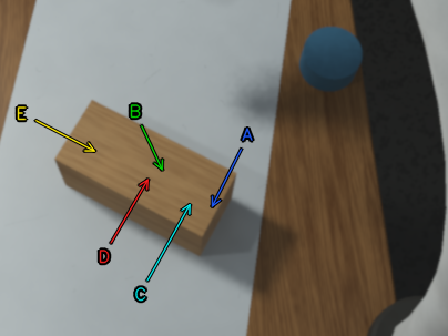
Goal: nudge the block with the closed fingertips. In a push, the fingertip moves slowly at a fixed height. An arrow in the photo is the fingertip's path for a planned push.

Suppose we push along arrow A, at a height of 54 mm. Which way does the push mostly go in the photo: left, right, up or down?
down

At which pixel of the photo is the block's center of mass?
[146, 179]

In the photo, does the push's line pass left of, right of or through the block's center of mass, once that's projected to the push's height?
Right of it

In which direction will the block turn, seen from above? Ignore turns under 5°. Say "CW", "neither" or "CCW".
CW
